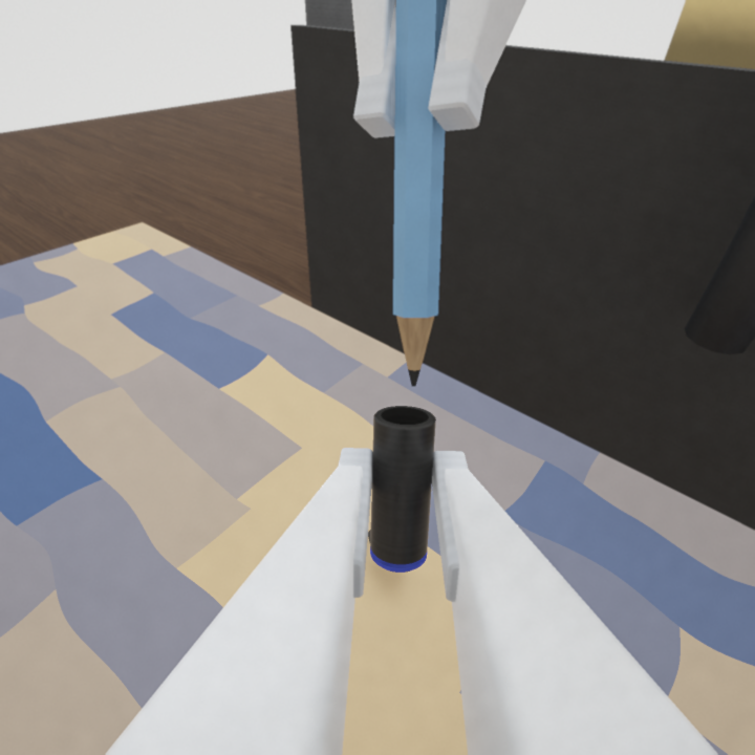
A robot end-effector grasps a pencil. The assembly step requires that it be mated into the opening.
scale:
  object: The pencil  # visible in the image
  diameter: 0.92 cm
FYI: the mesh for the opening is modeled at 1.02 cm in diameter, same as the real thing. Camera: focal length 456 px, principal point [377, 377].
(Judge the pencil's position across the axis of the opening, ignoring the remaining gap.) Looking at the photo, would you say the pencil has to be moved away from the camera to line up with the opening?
No
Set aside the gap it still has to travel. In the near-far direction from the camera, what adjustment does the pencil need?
Move it nearer the camera.
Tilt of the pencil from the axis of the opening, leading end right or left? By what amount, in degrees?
right, 1°
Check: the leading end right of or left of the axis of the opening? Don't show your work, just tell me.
right
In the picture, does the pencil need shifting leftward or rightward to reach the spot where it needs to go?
It needs shifting leftward.
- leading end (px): [413, 385]
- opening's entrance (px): [404, 415]
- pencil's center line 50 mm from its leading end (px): [419, 127]
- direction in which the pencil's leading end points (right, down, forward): [0.00, 0.96, 0.29]
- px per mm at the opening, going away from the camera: 1.7
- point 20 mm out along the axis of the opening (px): [409, 322]
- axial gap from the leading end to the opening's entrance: 0.6 cm
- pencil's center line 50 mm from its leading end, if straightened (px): [426, 127]
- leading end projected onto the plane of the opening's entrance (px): [412, 410]
